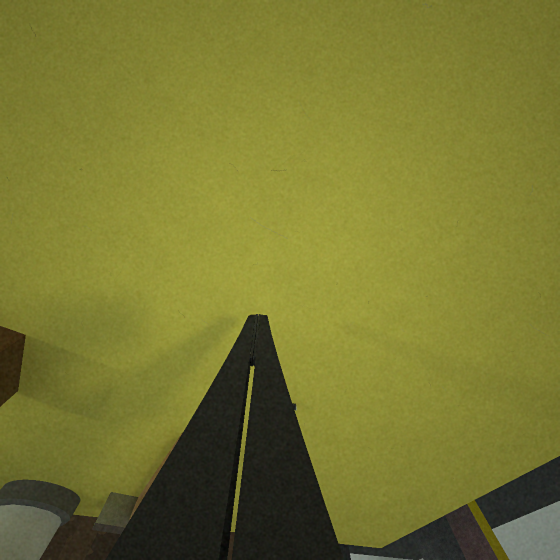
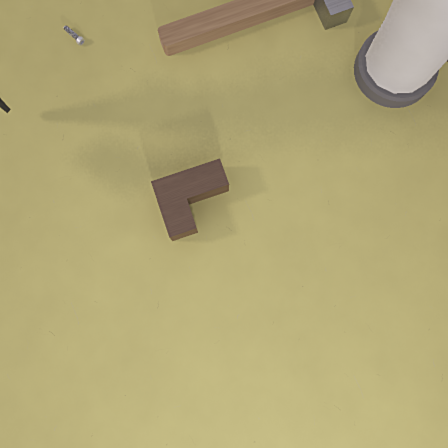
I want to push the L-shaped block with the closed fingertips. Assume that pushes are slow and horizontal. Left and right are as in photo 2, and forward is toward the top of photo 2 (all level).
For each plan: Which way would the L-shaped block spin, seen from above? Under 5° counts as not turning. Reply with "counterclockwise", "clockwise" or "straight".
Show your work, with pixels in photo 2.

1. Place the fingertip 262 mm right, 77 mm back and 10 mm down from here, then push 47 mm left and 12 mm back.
Center of mass: (187, 196)
Path: (252, 182) to (207, 193)
Looking along the push, its line passes 2 mm left of the center of mass.
That leaves almost no lever to turn it.
Answer: straight
